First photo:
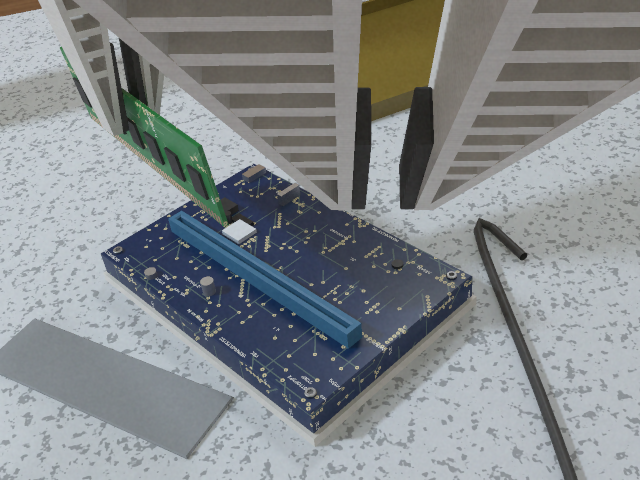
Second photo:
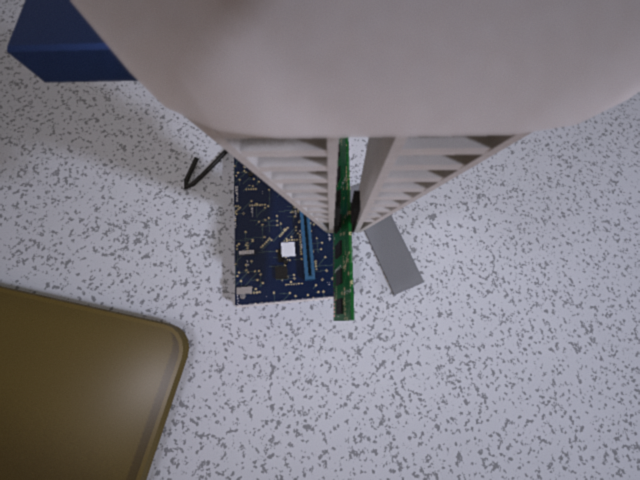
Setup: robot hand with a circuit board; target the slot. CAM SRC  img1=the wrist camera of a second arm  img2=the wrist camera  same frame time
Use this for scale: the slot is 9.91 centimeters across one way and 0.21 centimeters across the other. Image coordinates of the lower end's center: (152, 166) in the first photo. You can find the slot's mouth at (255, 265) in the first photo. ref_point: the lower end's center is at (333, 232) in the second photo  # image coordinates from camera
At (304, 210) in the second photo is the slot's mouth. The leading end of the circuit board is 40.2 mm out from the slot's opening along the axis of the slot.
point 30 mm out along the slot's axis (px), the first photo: (242, 202)
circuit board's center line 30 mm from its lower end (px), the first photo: (124, 96)
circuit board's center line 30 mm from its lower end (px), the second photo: (347, 211)
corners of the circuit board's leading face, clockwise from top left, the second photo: (331, 162), (334, 163), (336, 316), (333, 316)
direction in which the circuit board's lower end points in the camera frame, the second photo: [-0.18, 0.29, 0.94]
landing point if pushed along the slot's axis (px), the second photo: (327, 249)
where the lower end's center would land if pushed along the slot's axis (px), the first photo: (176, 250)

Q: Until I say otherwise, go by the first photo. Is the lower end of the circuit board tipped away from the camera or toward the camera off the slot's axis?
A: away

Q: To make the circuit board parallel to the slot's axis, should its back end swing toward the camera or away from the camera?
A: away

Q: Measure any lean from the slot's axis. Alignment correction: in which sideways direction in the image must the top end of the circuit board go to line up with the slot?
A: Right

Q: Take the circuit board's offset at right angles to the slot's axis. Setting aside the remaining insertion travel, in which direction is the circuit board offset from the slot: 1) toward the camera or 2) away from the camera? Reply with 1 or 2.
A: 2

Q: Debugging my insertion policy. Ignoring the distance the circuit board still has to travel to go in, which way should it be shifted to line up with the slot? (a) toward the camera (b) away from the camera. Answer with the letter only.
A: a

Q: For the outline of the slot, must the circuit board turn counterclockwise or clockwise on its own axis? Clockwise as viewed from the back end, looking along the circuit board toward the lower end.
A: counterclockwise

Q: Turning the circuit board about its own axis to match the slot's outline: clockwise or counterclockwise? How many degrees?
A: counterclockwise, 6°
